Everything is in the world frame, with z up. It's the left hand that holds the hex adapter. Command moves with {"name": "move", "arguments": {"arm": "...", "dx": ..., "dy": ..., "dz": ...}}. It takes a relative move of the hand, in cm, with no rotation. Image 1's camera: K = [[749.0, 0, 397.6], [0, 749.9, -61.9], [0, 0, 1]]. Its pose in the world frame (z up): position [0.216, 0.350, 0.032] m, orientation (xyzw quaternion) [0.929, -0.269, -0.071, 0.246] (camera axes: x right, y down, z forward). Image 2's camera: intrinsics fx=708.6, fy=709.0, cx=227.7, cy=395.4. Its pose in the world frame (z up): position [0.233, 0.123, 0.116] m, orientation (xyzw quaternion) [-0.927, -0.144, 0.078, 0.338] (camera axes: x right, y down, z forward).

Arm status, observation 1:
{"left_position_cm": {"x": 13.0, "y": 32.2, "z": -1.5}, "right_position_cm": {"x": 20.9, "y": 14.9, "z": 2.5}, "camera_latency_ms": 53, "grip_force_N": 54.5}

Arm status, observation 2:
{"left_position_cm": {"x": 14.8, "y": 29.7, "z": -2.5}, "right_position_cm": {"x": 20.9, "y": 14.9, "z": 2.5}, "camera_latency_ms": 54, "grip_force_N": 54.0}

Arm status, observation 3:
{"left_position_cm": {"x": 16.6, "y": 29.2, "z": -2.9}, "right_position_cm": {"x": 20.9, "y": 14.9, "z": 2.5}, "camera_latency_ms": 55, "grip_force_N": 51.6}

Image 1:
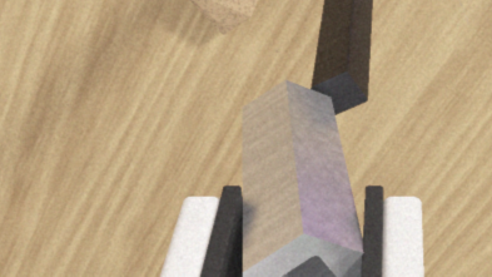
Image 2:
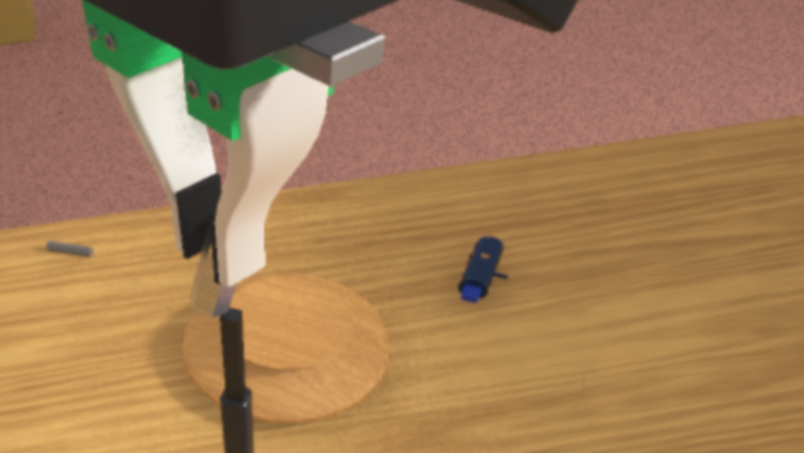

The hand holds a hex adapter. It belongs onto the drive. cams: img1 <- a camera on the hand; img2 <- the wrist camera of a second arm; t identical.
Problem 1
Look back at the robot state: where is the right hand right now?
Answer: {"x": 20.9, "y": 14.9, "z": 2.5}
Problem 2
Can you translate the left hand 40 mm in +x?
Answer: {"name": "move", "arguments": {"arm": "left", "dx": 4.0, "dy": 0.0, "dz": 0.0}}
